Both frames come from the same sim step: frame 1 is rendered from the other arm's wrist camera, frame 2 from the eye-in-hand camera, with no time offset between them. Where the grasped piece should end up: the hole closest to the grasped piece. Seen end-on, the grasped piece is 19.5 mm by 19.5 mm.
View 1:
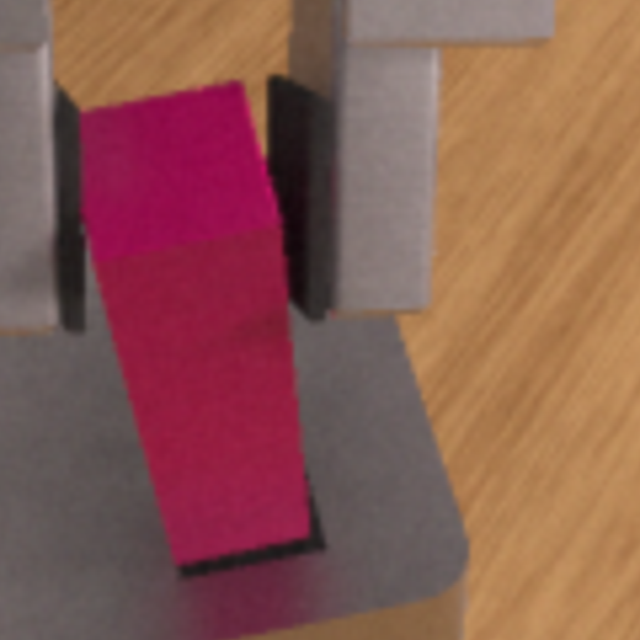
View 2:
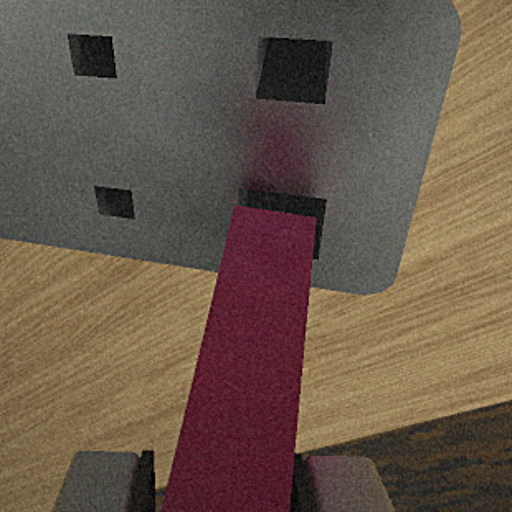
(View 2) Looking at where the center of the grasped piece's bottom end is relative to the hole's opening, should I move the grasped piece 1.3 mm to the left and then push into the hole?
No. That move goes the wrong way. Tilt the grasped piece's tail end 8 deg toward the viewer, pivoting on its tip. Move the grasped piece 1.3 mm to the right. Then slide it straight in.
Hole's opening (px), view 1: [239, 504]
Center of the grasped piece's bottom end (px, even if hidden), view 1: [229, 491]
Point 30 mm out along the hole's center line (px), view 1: [224, 376]
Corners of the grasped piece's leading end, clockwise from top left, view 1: [154, 449], [279, 422], [307, 534], [177, 563]
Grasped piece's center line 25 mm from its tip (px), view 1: [213, 406]
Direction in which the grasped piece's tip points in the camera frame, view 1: [0.03, 0.45, 0.89]
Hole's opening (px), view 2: [279, 225]
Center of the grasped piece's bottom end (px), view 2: [273, 234]
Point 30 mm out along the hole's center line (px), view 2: [268, 326]
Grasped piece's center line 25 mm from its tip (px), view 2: [258, 327]
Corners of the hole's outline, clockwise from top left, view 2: [238, 188], [327, 199], [318, 259], [237, 247]
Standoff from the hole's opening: 3.7 mm
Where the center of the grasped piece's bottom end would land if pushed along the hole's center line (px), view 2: [274, 224]
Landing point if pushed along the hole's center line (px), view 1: [231, 505]
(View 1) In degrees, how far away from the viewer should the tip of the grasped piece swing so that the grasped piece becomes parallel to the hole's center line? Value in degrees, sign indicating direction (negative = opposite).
-8
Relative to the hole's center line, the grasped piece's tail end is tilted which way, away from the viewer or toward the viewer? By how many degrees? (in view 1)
Toward, 8 deg
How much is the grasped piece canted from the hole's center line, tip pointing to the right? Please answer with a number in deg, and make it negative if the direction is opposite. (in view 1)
1
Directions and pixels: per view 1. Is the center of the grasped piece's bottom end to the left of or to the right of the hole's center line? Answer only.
Left
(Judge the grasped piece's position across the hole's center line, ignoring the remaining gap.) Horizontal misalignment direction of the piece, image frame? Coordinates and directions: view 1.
left
